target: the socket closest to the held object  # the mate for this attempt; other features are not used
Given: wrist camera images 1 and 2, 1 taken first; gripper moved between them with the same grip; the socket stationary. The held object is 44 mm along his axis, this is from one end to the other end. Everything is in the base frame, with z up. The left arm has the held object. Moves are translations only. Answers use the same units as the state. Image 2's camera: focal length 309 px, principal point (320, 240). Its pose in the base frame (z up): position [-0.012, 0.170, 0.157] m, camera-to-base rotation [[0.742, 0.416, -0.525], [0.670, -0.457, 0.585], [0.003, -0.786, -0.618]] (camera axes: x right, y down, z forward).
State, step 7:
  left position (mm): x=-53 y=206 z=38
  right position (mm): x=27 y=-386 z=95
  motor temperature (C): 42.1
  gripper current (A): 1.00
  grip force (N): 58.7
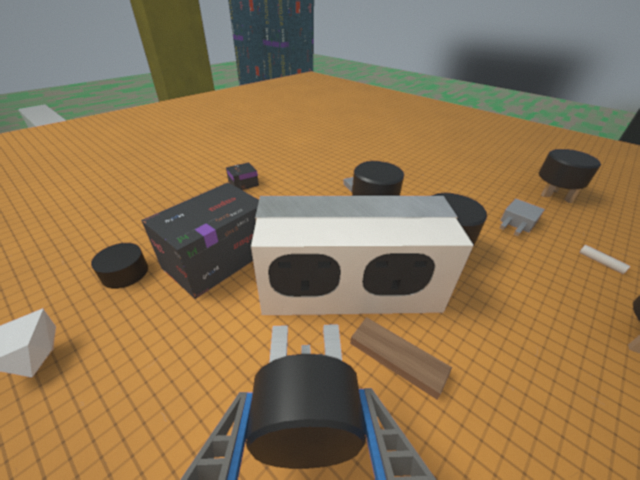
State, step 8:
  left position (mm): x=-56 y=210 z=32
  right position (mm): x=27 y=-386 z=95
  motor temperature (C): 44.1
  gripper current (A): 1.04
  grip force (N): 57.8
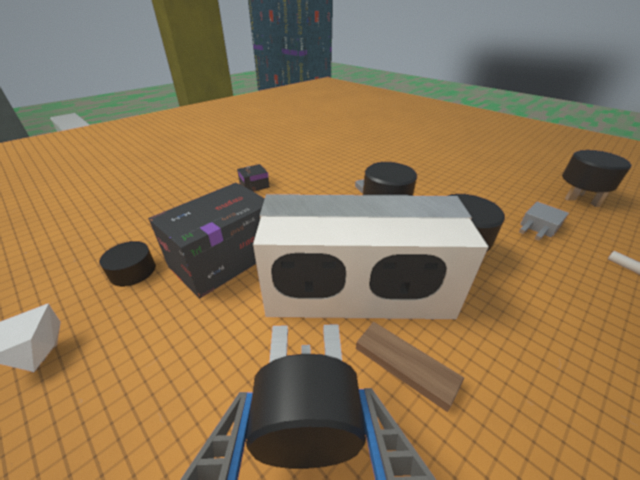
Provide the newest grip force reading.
57.8 N
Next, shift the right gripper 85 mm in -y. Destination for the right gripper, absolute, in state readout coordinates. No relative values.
x=27 y=-471 z=95
